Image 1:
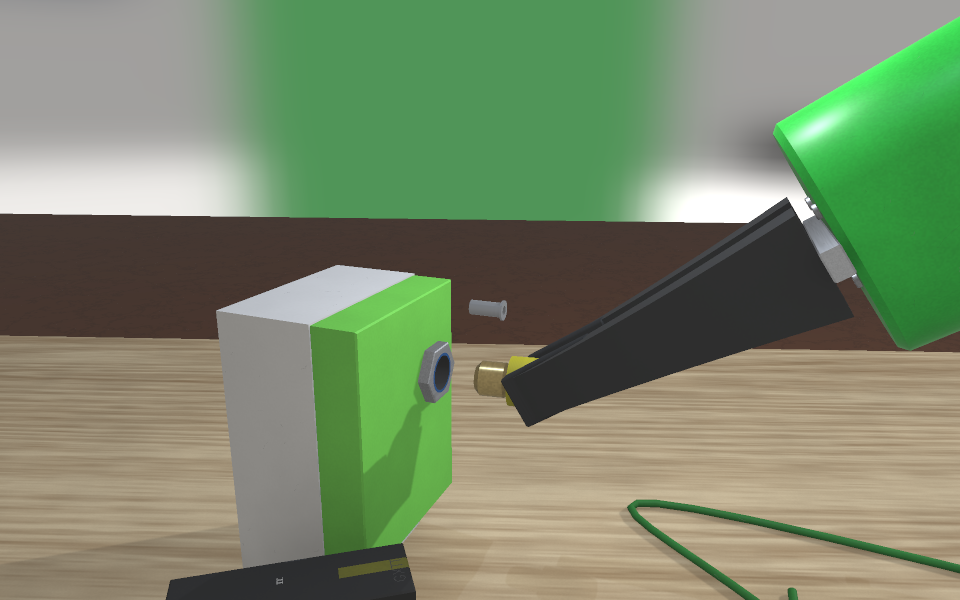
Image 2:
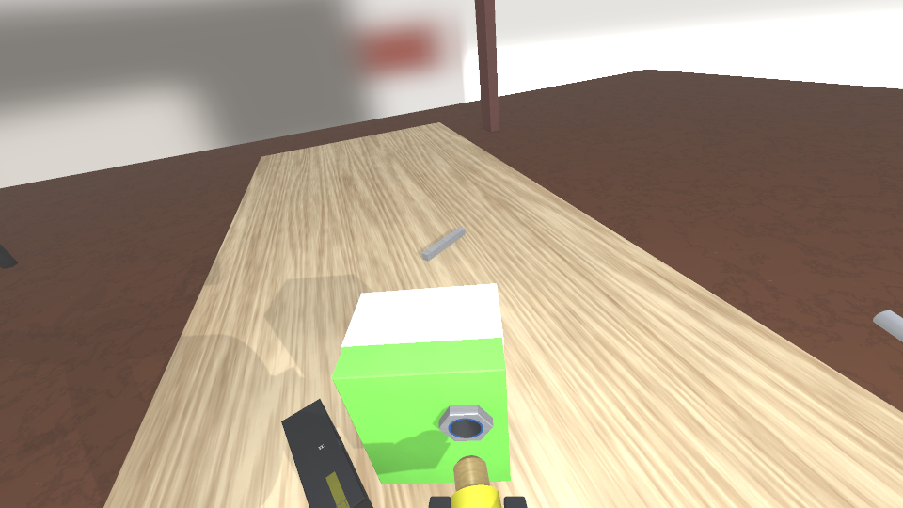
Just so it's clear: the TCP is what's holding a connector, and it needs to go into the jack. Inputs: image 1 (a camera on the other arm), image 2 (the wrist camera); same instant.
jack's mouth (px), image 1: (442, 372)
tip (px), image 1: (476, 377)
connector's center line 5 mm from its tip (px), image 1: (488, 378)
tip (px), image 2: (469, 461)
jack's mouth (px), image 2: (465, 428)
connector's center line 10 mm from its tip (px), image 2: (472, 487)
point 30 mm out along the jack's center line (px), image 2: (466, 501)
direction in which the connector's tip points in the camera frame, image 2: [-0.11, -0.53, 0.84]
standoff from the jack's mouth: 15 mm
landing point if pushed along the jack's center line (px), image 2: (468, 428)
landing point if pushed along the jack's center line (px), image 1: (443, 371)
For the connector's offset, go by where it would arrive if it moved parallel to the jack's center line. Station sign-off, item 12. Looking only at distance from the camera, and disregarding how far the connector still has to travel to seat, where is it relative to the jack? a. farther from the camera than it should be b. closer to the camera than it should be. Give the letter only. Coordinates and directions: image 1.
a
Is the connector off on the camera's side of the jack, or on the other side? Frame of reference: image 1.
the other side
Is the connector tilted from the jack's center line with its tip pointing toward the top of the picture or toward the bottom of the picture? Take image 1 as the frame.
down
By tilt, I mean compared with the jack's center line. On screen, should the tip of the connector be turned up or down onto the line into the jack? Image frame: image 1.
up
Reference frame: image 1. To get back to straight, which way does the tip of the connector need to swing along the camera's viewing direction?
Away from the camera
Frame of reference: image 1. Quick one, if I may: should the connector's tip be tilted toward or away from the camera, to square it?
Away
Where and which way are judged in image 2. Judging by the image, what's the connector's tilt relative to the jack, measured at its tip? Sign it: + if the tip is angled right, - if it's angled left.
-8°
